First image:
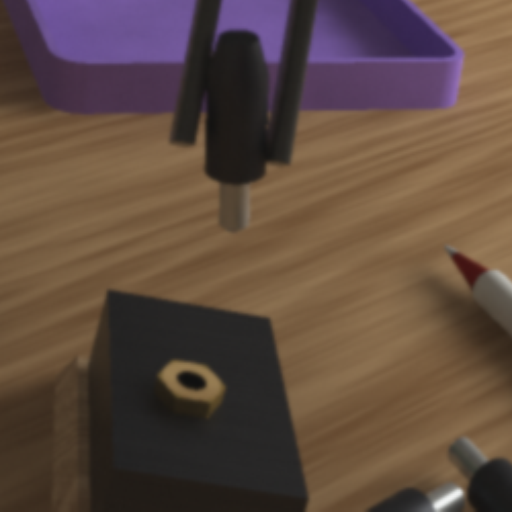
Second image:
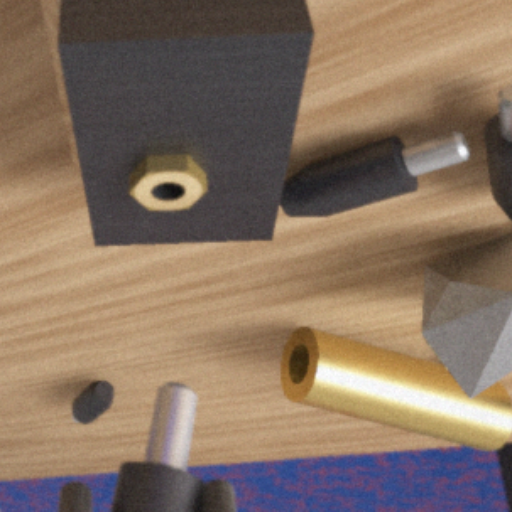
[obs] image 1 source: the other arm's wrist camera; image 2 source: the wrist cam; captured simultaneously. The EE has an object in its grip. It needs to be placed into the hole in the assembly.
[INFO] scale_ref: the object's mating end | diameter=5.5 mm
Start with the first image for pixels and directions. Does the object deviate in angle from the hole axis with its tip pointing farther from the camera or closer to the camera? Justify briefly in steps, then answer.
If it were straight, the object would be seen about 63° from end-on
It's seen about 61° from end-on
Its back end leans 63 - 61 = 2° closer to the camera, so its tip points farther from the camera
=> Farther

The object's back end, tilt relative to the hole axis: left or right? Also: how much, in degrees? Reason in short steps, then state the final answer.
Tip at (233, 226)
30 mm back along its center line: (237, 69)
If it were straight, that would be at (276, 73)
The difference has a component of 37.7 px left
At about 5.76 px/mm, that's 37.7 / 5.76 = 6.5 mm
Its back end leans asin(6.5 / 30) = 13° that way, so its tip points right
=> 13 degrees left

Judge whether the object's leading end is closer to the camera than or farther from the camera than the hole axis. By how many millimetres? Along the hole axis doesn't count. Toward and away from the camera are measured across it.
0.0 mm
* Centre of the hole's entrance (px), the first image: (191, 380)
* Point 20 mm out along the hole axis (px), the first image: (218, 283)
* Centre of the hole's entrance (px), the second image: (168, 191)
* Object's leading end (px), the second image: (178, 387)
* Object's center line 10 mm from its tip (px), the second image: (164, 467)
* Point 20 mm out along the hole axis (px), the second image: (174, 307)
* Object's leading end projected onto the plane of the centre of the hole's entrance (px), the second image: (167, 191)
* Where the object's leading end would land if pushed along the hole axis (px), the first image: (191, 380)
